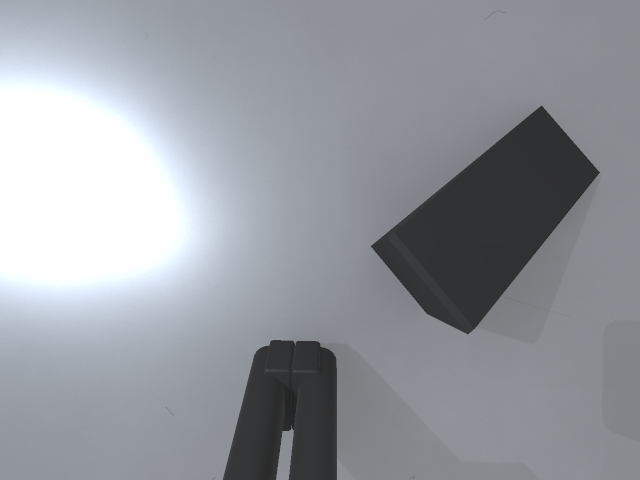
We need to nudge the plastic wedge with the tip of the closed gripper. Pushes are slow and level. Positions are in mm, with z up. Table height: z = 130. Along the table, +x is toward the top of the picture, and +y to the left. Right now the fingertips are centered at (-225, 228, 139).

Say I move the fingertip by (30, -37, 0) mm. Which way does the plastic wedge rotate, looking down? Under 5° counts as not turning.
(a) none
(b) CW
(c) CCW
a
